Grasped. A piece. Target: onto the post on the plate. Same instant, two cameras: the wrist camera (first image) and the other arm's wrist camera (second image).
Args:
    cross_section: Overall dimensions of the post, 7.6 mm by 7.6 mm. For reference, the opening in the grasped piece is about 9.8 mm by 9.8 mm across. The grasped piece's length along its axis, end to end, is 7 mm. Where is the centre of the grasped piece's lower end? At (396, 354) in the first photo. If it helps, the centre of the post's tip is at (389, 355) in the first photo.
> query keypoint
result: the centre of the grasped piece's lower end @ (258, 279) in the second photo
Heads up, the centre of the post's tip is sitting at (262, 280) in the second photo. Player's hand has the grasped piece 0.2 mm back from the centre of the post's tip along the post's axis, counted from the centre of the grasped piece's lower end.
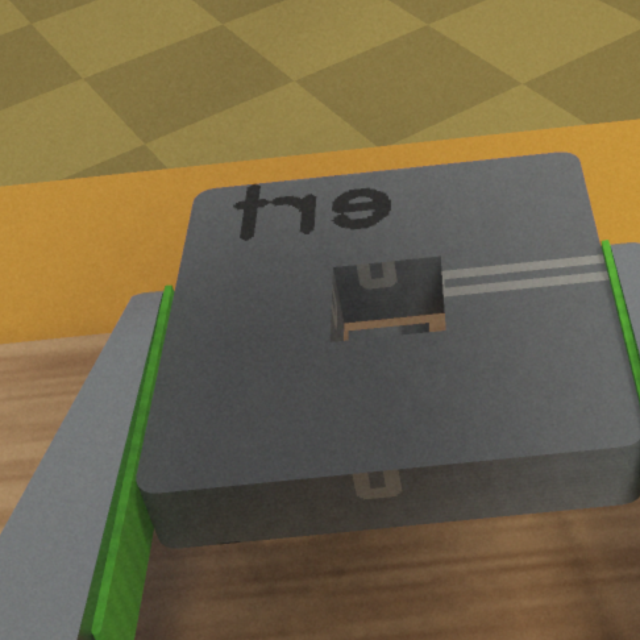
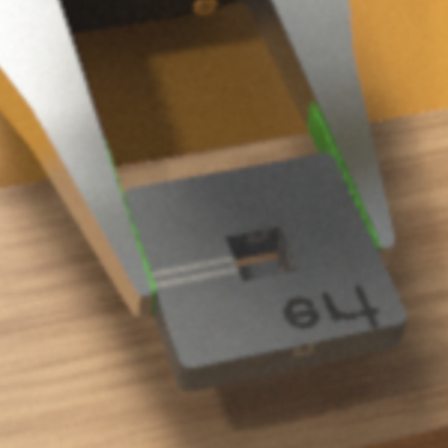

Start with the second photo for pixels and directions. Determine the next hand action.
It's lined up and straight, so push it straight on.
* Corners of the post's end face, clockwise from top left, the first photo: (348, 330), (429, 322), (432, 381), (346, 390)
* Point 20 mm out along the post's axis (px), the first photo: (358, 178)
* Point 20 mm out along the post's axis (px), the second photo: (272, 202)
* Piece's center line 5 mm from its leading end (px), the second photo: (260, 260)
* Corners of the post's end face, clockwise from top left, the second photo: (234, 267), (276, 259), (290, 293), (248, 302)
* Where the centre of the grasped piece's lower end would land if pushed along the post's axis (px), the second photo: (258, 280)
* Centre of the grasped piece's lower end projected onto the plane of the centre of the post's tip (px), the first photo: (397, 356)
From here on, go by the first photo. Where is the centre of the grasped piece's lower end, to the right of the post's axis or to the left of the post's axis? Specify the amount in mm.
Right, 0.7 mm
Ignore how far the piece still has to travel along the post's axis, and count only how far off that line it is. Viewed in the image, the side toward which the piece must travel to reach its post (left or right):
Left
